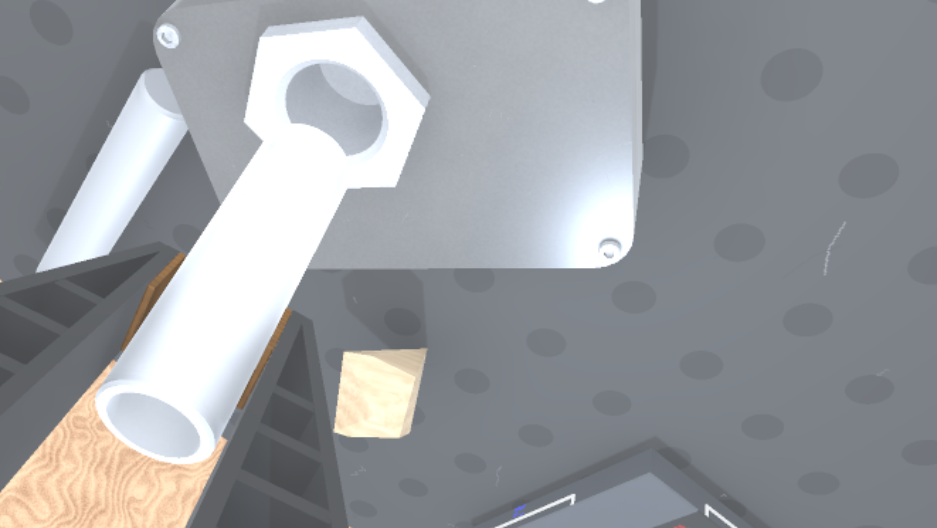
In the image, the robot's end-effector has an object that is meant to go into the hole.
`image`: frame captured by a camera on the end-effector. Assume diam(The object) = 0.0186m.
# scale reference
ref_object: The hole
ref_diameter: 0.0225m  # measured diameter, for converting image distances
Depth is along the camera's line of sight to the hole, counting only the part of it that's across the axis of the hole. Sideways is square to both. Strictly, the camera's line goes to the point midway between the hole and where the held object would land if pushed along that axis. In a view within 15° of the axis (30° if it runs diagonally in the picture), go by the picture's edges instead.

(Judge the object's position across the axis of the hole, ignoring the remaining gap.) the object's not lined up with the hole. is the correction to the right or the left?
to the left
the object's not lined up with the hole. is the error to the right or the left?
to the right
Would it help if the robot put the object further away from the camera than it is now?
Yes
